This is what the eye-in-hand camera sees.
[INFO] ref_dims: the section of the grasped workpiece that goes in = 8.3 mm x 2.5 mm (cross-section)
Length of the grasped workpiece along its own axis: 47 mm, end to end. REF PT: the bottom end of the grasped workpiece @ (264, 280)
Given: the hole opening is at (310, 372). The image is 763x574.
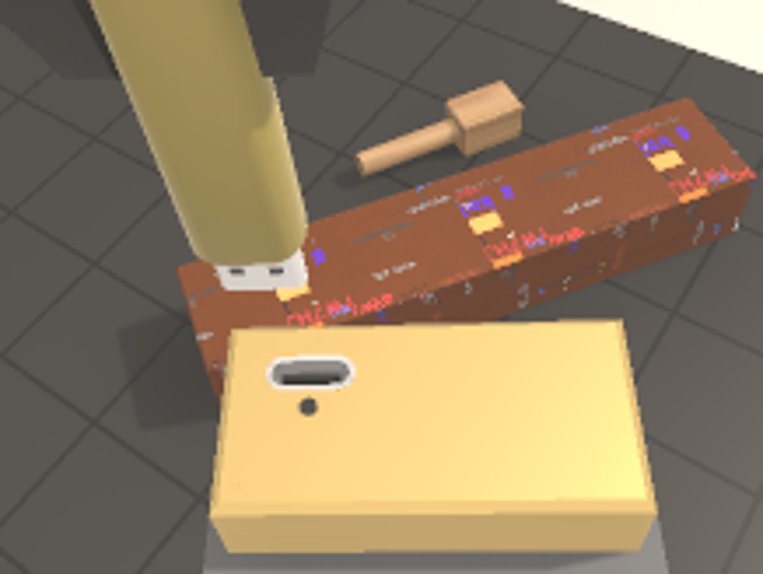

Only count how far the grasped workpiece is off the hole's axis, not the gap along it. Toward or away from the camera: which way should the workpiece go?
Away from the camera

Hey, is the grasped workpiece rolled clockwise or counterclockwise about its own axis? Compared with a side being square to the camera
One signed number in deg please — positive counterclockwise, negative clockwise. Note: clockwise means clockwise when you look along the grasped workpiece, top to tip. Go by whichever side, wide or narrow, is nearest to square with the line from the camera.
-21.2

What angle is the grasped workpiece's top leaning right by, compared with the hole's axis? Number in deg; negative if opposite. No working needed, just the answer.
-2.0

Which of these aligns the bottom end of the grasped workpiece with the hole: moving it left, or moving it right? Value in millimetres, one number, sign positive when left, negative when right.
-2

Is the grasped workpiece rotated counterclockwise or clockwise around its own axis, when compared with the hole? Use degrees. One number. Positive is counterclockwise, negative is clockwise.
-2.0
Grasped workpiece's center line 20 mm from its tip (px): (217, 134)
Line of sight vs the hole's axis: 29.9°
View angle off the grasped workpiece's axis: 36.6°
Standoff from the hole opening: 21 mm
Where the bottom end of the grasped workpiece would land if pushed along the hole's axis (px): (292, 384)
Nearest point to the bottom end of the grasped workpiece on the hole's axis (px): (286, 266)
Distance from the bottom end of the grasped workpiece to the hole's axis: 2 mm
